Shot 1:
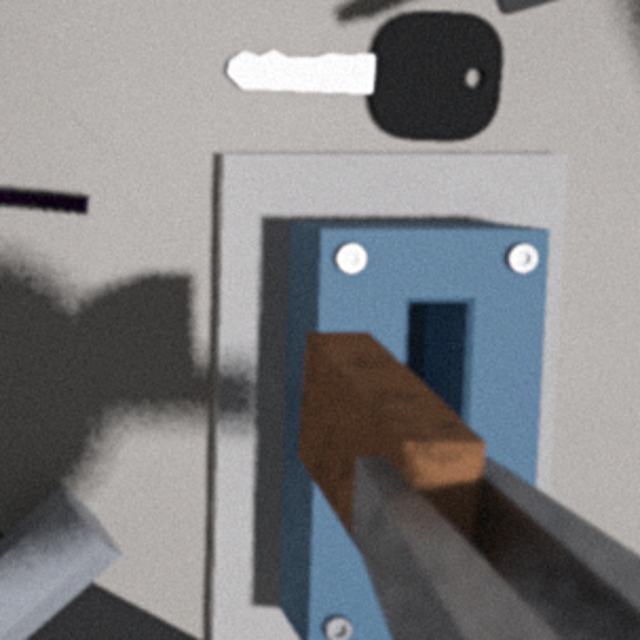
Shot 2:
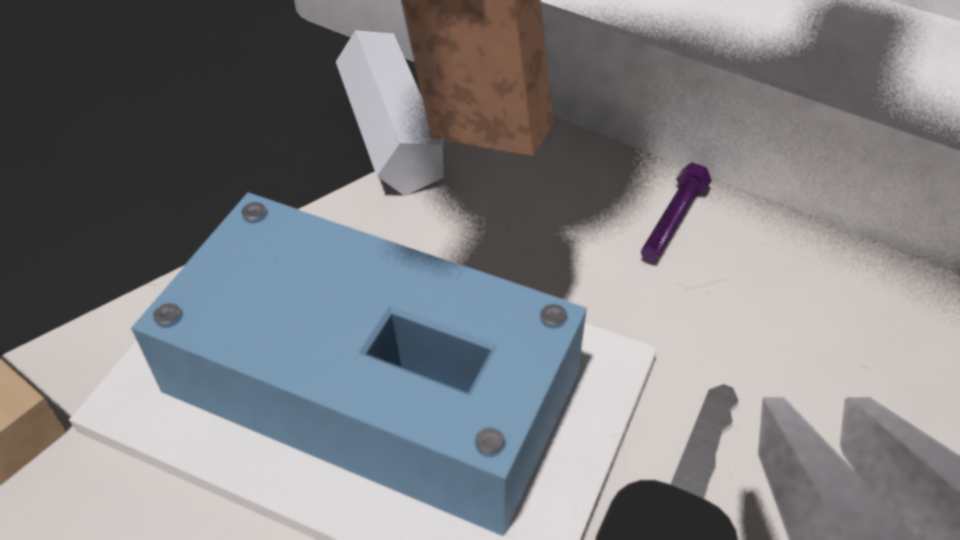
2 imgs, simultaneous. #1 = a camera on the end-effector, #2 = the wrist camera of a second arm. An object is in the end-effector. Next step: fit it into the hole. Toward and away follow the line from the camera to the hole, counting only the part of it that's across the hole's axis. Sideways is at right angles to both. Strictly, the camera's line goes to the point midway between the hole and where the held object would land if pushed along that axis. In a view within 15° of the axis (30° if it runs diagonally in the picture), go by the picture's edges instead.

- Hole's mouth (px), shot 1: [437, 362]
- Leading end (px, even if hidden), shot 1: [330, 392]
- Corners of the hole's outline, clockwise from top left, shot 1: [410, 303], [469, 303], [464, 420], [405, 420]
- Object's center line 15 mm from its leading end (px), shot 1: [357, 425]
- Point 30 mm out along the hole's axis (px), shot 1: [503, 392]
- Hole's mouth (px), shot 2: [428, 349]
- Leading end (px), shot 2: [492, 135]
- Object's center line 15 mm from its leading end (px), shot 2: [482, 70]
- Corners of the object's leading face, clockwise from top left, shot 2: [456, 116], [545, 130], [530, 155], [439, 139]
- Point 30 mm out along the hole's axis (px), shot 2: [420, 250]
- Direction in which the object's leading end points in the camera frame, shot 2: [0.14, 0.69, 0.71]
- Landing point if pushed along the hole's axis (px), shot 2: [491, 249]
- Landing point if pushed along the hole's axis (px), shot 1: [282, 358]
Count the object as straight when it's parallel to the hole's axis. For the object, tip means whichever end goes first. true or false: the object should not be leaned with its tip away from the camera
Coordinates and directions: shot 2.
false
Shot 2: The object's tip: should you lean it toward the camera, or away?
away
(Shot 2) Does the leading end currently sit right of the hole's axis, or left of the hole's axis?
Right
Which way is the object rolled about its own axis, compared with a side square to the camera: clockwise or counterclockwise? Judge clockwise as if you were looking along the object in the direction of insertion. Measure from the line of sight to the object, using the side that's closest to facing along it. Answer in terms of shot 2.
Clockwise
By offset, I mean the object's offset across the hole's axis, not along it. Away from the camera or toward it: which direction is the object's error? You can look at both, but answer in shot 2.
Away from the camera.
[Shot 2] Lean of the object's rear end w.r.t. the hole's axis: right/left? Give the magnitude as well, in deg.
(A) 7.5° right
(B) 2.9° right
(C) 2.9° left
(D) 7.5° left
D
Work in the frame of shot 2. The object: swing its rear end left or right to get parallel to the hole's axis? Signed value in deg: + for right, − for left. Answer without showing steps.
7.5
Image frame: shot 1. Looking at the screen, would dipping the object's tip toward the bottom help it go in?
Yes
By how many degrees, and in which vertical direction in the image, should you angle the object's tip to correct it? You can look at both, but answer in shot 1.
7.3° down
